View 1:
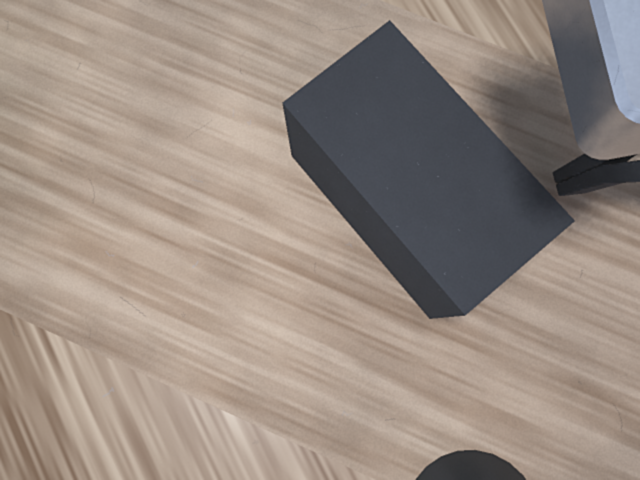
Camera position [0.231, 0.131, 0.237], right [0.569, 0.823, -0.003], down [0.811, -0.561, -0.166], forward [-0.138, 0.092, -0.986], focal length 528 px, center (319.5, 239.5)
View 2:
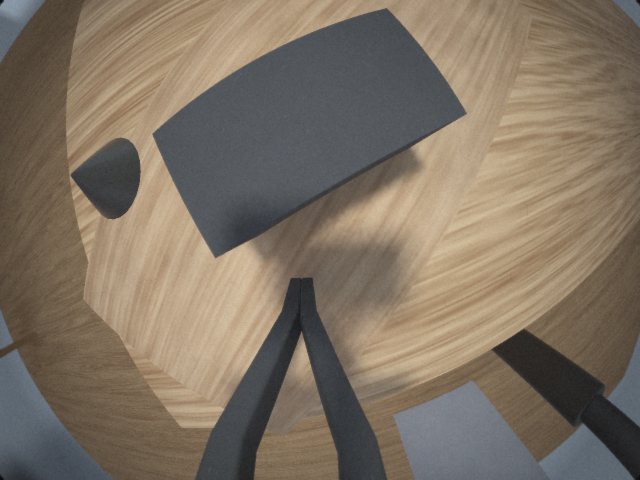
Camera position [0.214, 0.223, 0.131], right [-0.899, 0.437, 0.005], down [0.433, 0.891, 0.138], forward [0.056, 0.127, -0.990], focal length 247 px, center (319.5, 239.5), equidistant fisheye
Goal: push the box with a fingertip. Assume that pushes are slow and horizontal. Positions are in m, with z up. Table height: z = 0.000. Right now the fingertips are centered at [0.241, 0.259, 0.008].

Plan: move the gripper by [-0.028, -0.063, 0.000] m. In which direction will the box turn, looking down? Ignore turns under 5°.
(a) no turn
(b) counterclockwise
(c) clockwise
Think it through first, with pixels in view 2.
The push goes from [302, 290] to [296, 156].
In view 2, it goes mostly up.
The center of mass is at [309, 133]. Projected to the push's height, it's at [311, 145].
The push's line passes left of the center of mass.
Pushing up, left of the center of mass, turns it clockwise.
Answer: c
